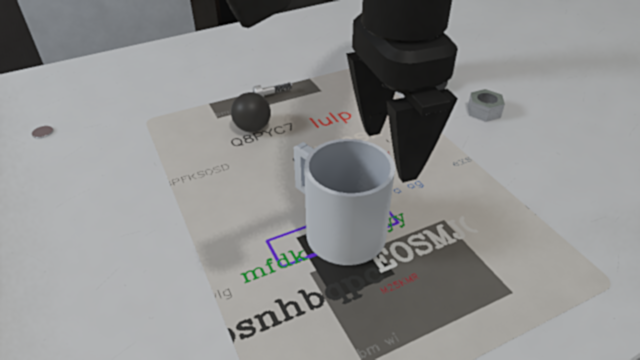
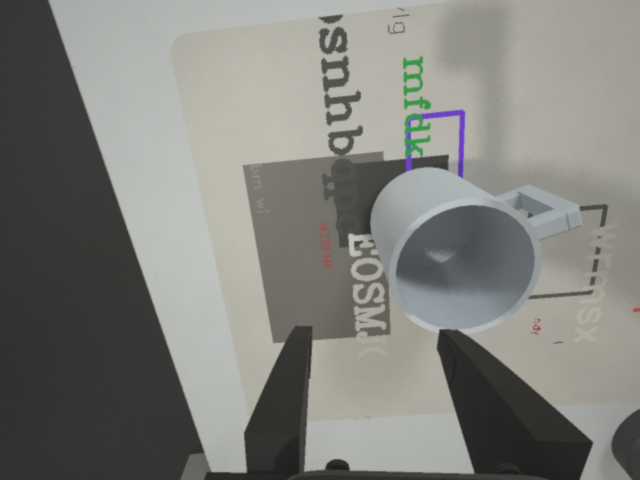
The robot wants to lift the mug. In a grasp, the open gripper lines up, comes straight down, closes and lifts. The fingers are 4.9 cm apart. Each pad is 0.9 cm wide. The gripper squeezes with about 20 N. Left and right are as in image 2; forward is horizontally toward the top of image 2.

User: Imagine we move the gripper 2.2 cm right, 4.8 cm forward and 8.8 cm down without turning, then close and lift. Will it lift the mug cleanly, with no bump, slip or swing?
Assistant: No
